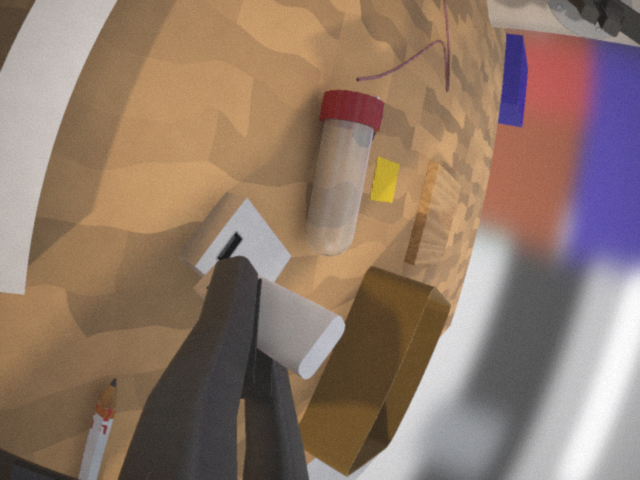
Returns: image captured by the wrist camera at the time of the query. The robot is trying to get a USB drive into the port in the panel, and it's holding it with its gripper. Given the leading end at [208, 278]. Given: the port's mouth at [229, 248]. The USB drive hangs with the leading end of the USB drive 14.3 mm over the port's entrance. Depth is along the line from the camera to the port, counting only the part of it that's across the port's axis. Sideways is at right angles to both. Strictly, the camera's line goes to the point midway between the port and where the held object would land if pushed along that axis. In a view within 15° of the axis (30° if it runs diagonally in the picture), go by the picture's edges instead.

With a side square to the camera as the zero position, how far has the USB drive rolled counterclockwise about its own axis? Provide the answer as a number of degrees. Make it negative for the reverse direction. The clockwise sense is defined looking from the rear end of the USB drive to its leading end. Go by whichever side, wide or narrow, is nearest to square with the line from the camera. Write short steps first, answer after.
Across its leading end, its midline runs from [196, 292] to [221, 264]
Square to the camera, that would run from [198, 294] to [219, 262]
So it's rolled about 13° clockwise
Final answer: -13
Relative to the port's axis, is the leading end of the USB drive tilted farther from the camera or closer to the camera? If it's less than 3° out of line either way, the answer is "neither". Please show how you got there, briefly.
If it were straight, the USB drive would be seen about 41° from end-on
It's seen about 40° from end-on
Its rear end leans 41 - 40 = 1° closer to the camera, so its leading end points farther from the camera
Final answer: neither
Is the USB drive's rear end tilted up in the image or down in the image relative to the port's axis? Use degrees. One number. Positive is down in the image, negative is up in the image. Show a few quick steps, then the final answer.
Leading end at [208, 278]
30 mm back along its center line: [274, 319]
If it were straight, that would be at [277, 317]
The difference has a component of 3.2 px down in the image
At about 3.89 px/mm, that's 3.2 / 3.89 = 0.8 mm
Its rear end leans asin(0.8 / 30) = 2° that way, so its leading end points up in the image
Final answer: 2
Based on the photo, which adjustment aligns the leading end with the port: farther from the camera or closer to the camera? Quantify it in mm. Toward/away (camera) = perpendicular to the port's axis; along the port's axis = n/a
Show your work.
Leading end at [208, 278], port at [229, 248]
Gap along the axis ≈ 14.3 mm
Pushed straight in, it lands at [185, 264]
Its miss has a component of 32.7 px closer to the camera
Scale that way ≈ 2.13 px/mm
Offset = 32.7 / 2.13 = 15.4 mm
Final answer: 15.4 mm farther
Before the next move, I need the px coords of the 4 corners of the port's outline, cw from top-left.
[236, 231], [242, 239], [223, 265], [216, 258]
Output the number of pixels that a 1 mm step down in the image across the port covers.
2.7
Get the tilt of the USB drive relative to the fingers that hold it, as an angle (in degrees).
50
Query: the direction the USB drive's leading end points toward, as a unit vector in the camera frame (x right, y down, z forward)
[-0.76, -0.27, 0.59]
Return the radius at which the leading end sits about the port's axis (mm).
19.7
